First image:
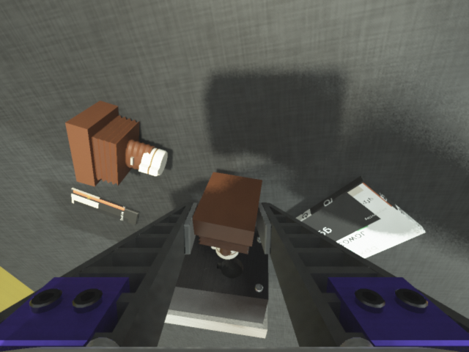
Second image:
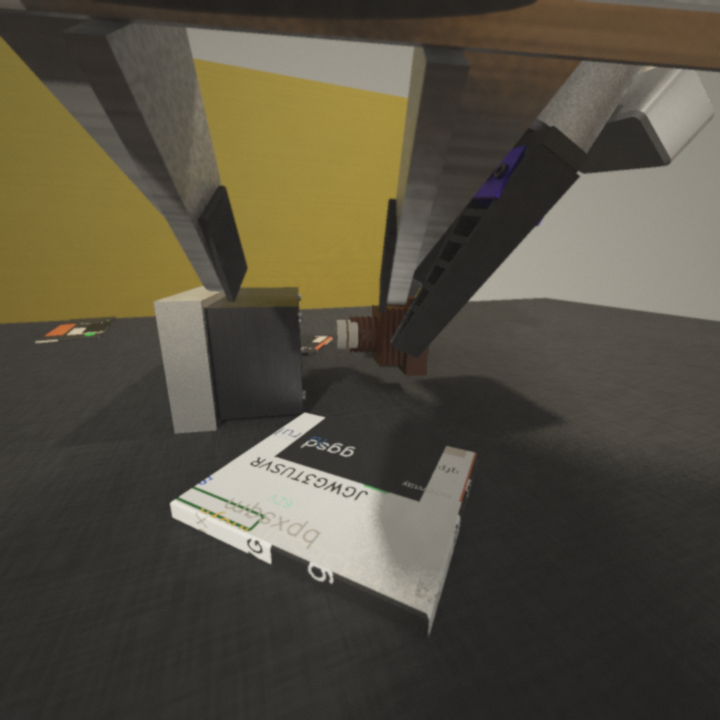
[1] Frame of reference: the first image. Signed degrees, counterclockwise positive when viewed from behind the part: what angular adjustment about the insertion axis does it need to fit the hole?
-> +5
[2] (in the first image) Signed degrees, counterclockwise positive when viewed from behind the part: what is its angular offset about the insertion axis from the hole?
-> -5
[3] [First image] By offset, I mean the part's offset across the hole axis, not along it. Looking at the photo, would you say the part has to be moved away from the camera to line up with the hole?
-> No
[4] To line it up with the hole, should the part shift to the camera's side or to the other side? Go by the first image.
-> the camera's side
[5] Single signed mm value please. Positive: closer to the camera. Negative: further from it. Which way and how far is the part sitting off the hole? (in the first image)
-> -1.1
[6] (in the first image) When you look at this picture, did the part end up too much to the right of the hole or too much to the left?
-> left
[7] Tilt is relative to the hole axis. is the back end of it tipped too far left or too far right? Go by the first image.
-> right
